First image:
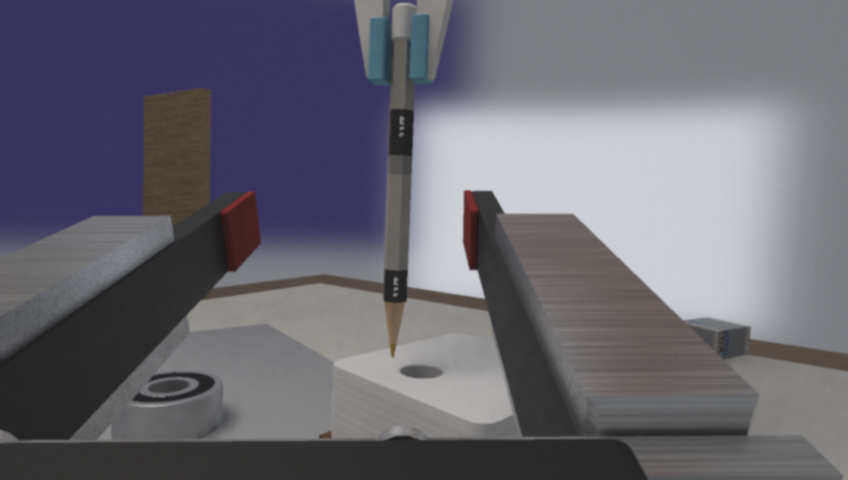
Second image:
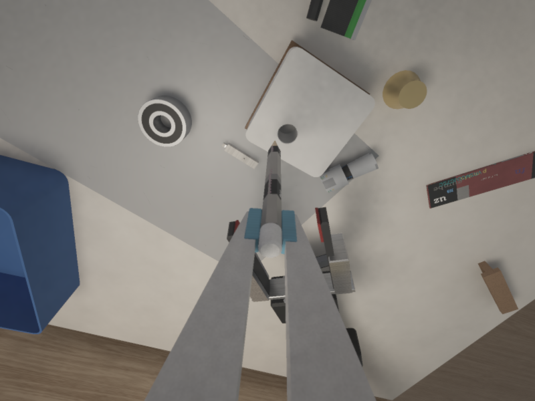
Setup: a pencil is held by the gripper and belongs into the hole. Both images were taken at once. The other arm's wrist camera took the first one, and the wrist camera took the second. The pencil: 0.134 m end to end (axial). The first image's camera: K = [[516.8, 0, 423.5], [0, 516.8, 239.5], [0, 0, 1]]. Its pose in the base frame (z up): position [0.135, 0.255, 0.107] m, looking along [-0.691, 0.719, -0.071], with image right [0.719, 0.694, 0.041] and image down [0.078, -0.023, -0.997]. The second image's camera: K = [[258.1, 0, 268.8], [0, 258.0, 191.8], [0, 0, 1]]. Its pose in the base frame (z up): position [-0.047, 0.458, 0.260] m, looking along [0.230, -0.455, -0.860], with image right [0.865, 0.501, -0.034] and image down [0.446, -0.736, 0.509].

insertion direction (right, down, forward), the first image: [-0.04, 1.00, 0.07]
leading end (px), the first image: (392, 357)
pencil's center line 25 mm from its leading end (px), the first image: (394, 294)
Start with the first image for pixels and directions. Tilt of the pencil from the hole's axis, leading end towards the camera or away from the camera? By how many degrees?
0 deg
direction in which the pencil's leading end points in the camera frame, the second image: [0.03, -0.51, 0.86]
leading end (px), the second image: (274, 141)
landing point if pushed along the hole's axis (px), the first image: (392, 371)
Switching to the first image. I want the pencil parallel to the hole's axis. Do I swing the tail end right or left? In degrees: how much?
0 deg
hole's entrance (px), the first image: (421, 370)
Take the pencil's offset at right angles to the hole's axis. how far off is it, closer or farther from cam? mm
closer, 2 mm
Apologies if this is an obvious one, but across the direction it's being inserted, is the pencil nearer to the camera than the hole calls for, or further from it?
nearer
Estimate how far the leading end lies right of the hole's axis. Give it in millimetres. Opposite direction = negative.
-12
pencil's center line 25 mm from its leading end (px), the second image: (274, 152)
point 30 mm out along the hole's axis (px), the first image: (424, 296)
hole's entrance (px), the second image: (287, 134)
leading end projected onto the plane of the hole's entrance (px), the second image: (274, 138)
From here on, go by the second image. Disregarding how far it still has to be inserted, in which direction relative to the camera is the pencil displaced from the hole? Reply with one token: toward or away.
away
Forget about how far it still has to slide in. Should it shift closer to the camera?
Yes
